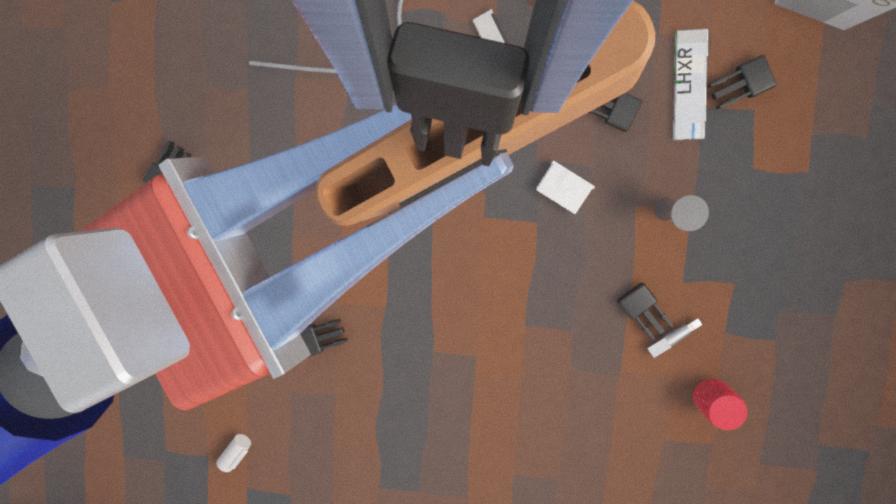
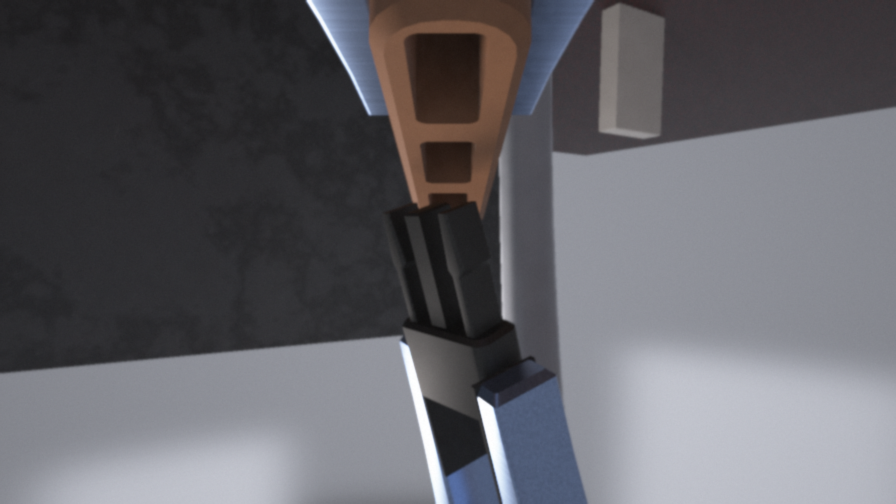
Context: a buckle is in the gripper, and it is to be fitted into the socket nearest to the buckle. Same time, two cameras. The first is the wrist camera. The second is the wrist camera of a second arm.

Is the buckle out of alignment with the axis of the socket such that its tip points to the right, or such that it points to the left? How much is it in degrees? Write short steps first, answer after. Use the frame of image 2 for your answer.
Tip at (426, 207)
30 mm back along its center line: (460, 348)
If it were straight, that would be at (425, 369)
The difference has a component of 36.2 px to the right
At about 5.19 px/mm, that's 36.2 / 5.19 = 7.0 mm
Its back end leans asin(7.0 / 30) = 13° that way, so its tip points to the left
Final answer: left, 13°
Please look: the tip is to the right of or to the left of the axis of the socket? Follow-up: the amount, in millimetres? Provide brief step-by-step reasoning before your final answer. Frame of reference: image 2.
Tip at (426, 207), socket at (448, 164)
Gap along the axis ≈ 7.0 mm
Pushed straight in, it lands at (427, 172)
Its miss has a component of 21.1 px to the left
Scale that way ≈ 5.32 px/mm
Offset = 21.1 / 5.32 = 4.0 mm
Final answer: left, 4.0 mm
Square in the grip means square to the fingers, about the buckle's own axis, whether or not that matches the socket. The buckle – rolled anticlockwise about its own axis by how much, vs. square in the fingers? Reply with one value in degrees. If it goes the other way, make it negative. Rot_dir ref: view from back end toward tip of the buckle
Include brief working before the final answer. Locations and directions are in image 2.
Across its tip, its midline runs from (410, 213) to (442, 201)
Square in the fingers, that would run from (408, 213) to (444, 201)
So it's rolled about 13° clockwise
Final answer: -13
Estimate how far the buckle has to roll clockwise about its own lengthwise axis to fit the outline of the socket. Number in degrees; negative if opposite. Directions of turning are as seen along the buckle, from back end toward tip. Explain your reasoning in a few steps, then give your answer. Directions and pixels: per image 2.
Across its tip, its midline runs from (410, 213) to (442, 201)
Matched to the socket, that would run from (406, 212) to (446, 202)
So it's rolled about 39° clockwise
Final answer: -39
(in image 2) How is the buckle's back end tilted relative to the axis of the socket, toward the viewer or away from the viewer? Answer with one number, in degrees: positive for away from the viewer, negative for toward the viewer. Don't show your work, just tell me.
24
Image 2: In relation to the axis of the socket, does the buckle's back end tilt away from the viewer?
yes
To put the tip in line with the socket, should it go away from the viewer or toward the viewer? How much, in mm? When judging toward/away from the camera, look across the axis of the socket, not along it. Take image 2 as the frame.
toward, 4.2 mm
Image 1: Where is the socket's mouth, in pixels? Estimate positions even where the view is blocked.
(444, 138)
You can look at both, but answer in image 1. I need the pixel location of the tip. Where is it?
(456, 144)
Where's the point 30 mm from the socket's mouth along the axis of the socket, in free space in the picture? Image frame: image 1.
(405, 138)
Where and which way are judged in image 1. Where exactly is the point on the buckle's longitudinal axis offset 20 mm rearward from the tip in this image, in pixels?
(457, 110)
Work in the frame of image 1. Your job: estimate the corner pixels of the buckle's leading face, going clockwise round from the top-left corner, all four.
(423, 122), (496, 139), (489, 166), (416, 149)
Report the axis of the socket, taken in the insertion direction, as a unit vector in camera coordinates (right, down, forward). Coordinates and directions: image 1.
[0.28, -0.20, 0.94]
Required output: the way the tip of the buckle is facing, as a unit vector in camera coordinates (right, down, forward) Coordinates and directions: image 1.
[0.00, 0.18, 0.98]
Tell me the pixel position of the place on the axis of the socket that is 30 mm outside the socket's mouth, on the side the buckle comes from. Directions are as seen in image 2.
(448, 329)
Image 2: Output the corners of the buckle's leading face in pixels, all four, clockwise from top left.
(381, 213), (411, 202), (477, 201), (445, 213)
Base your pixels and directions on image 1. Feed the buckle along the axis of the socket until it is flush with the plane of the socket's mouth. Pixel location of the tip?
(463, 144)
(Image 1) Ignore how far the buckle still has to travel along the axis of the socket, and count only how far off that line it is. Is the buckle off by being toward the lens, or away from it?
Toward the lens, 5.5 mm.
